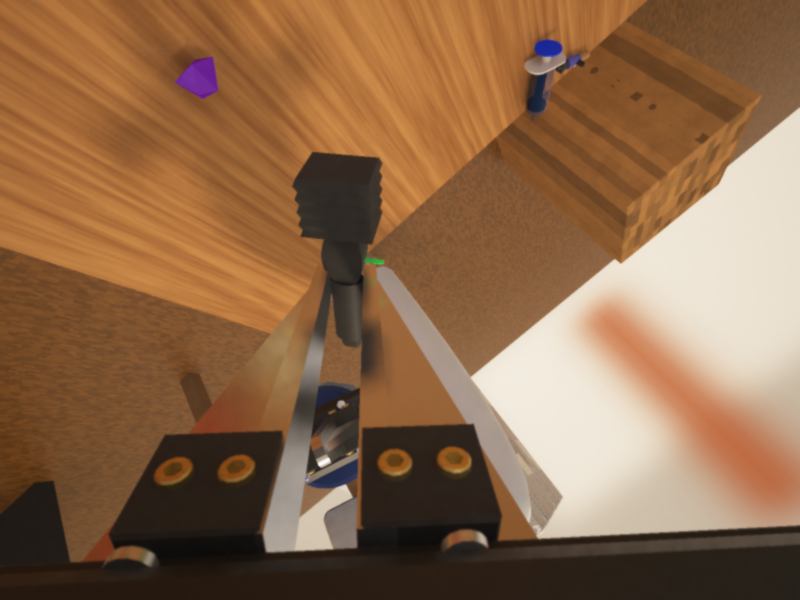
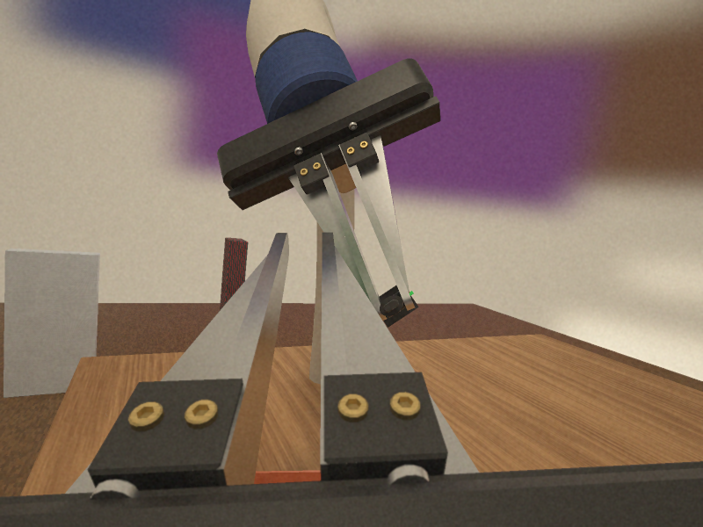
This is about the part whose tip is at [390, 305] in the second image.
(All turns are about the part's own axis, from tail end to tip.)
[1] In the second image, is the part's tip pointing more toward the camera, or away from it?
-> Toward
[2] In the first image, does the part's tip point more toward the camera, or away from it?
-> Away
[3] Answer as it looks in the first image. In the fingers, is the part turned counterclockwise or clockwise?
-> Clockwise
